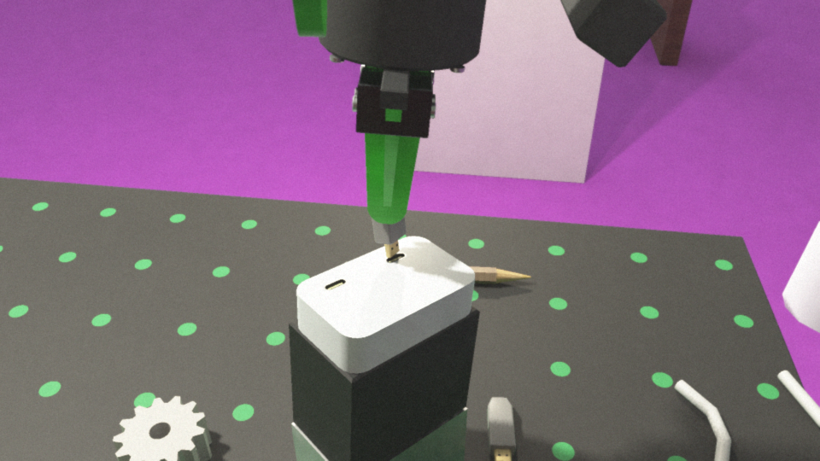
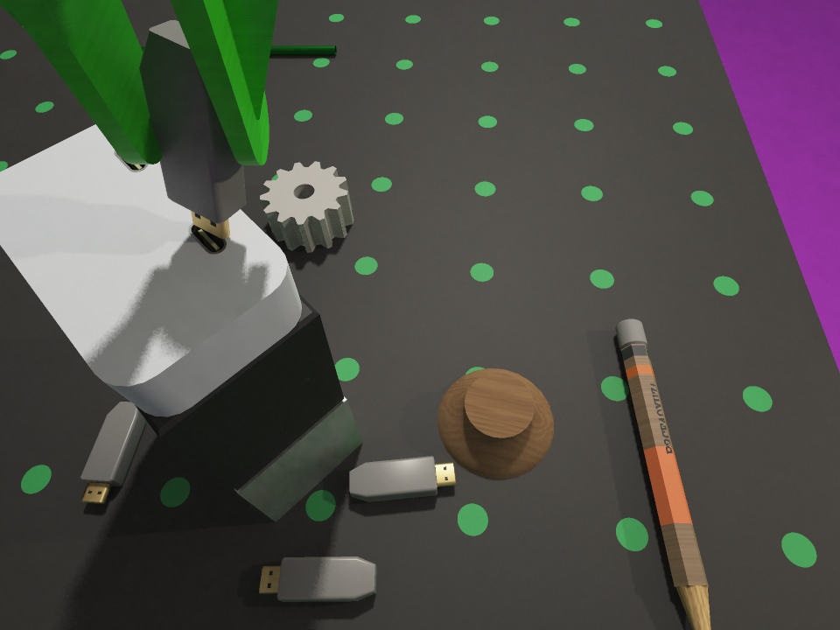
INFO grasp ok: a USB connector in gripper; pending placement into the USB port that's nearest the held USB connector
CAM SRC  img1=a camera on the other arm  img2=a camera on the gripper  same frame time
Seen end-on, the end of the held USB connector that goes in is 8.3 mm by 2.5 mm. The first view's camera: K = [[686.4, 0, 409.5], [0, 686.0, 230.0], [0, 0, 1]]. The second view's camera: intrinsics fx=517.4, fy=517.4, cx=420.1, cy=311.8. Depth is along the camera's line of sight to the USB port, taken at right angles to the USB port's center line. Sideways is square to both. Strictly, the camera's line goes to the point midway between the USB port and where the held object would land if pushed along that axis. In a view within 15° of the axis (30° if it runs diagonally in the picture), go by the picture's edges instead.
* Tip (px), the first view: (392,254)
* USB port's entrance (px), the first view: (395,257)
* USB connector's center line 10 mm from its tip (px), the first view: (390,231)
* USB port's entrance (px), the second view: (207,237)
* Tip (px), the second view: (211,229)
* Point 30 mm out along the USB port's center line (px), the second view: (141,114)
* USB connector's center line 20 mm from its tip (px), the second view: (198,142)
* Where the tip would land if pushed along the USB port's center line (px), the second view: (213,232)
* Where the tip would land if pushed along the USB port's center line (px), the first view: (392,256)
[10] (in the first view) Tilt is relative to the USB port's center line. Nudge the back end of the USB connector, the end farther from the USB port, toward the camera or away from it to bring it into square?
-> Toward the camera
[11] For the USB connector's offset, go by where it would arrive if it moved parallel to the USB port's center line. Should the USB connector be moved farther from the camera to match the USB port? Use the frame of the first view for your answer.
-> No
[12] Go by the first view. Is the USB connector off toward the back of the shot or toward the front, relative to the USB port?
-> Toward the back
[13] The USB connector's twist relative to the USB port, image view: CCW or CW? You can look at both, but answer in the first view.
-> CCW
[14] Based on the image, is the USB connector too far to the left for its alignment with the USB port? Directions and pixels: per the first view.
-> Yes
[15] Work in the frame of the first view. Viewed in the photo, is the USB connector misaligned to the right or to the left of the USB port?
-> Left
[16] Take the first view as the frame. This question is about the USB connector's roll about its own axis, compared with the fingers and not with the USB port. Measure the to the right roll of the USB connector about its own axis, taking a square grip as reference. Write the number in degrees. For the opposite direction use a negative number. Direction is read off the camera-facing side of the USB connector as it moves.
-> -28
